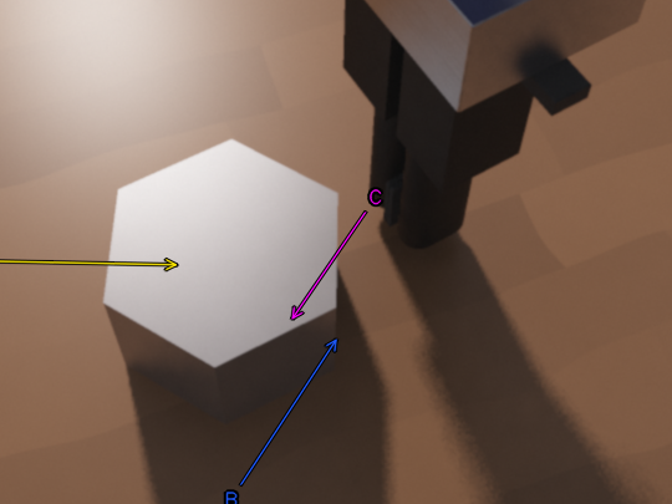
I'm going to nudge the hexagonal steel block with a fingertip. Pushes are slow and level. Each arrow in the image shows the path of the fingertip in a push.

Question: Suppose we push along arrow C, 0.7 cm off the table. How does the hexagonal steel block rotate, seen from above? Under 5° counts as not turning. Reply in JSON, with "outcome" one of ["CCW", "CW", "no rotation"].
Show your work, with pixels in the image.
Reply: The push goes from (365, 212) to (292, 318).
In the image, it goes mostly down.
The center of mass is at (228, 281). Projected to the push's height, it's at (232, 303).
The push's line passes right of the center of mass.
Pushing down, right of the center of mass, turns it clockwise.
Answer: {"outcome": "CW"}
